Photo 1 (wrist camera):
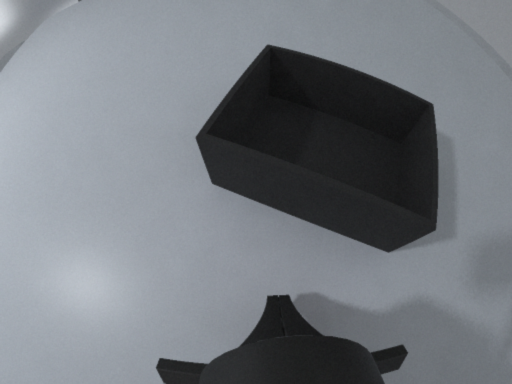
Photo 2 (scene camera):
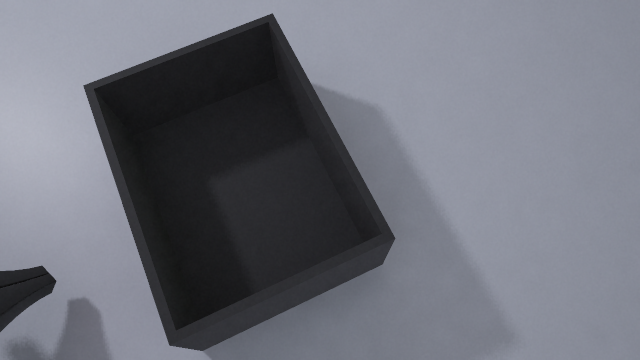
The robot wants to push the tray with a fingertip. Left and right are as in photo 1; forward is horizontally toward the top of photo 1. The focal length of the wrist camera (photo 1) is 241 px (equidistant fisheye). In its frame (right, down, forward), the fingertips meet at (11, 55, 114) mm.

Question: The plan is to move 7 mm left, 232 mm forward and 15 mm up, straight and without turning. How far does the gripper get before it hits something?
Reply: About 52 mm

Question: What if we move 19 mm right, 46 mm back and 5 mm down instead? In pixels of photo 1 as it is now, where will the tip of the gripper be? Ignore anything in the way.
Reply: (313, 378)

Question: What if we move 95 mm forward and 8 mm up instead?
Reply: (273, 137)

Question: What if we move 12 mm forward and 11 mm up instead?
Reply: (279, 275)
